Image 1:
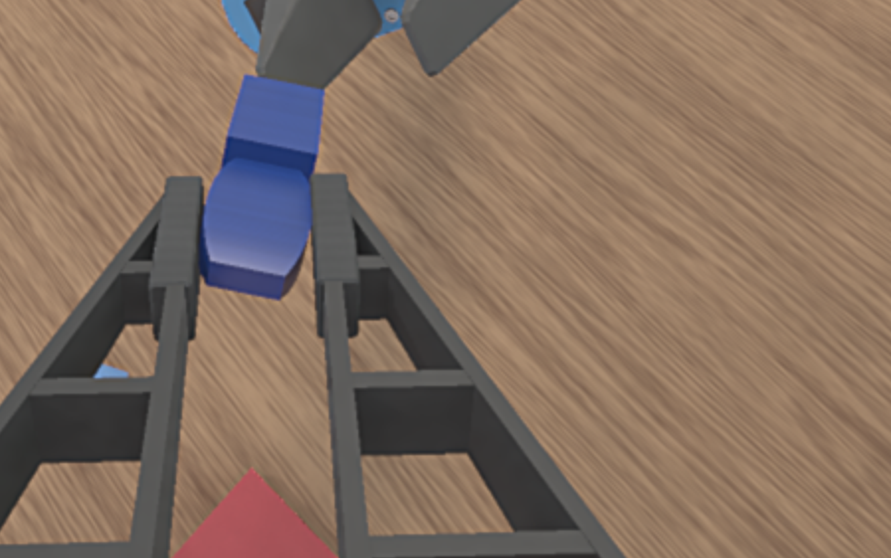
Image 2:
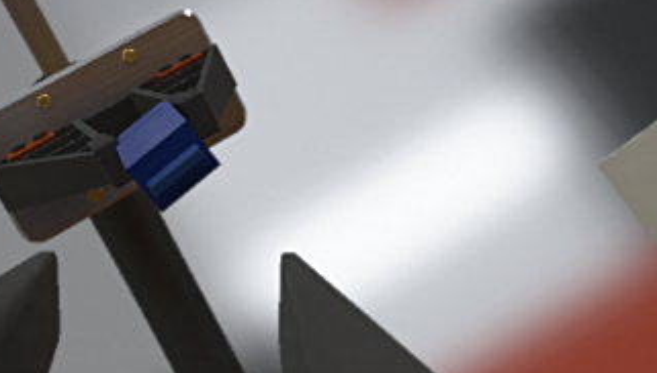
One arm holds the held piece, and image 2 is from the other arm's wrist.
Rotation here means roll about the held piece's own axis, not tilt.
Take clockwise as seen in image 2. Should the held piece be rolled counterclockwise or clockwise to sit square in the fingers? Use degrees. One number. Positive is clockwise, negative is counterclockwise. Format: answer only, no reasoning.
+11
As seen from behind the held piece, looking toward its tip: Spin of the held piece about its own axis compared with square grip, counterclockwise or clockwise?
clockwise
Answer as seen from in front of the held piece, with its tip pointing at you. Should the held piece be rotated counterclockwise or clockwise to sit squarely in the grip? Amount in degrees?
11 degrees clockwise
